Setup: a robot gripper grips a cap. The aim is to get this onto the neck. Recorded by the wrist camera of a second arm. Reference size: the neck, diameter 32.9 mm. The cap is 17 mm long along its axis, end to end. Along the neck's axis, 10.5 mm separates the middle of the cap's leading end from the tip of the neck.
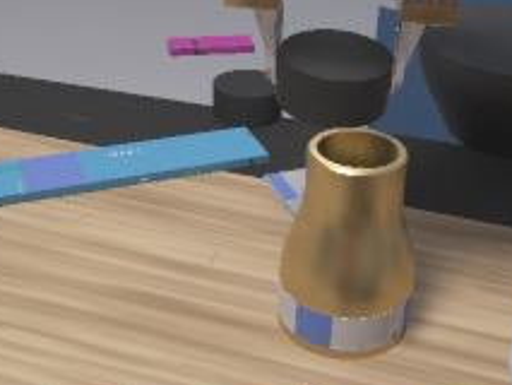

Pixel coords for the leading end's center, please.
(330, 100)

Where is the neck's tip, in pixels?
(357, 148)

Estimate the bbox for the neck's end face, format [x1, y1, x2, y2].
[309, 127, 406, 172]

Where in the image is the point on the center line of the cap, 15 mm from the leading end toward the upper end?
(336, 60)

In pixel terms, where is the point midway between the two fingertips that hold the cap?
(334, 82)

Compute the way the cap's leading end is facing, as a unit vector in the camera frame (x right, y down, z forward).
[-0.08, 0.84, 0.54]

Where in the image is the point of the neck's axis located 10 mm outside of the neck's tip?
(360, 121)

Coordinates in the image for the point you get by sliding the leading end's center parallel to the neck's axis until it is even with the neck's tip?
(328, 128)

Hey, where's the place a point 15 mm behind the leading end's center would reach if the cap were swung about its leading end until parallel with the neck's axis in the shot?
(334, 58)

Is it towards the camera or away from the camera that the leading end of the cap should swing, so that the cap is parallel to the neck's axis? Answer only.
Towards

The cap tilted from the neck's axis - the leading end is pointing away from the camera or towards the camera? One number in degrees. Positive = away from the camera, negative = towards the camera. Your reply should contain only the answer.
4.8

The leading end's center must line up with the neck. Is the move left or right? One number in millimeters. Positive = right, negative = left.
10

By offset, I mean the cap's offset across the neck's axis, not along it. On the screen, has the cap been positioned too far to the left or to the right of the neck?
It has been positioned too far to the left.

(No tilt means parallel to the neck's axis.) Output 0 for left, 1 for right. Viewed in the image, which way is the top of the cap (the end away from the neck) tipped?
1

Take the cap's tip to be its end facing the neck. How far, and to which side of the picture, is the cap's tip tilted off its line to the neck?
2.7° to the left

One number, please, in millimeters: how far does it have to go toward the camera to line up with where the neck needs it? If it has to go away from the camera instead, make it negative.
+13 mm

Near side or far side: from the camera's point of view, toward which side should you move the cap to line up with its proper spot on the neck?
Near side
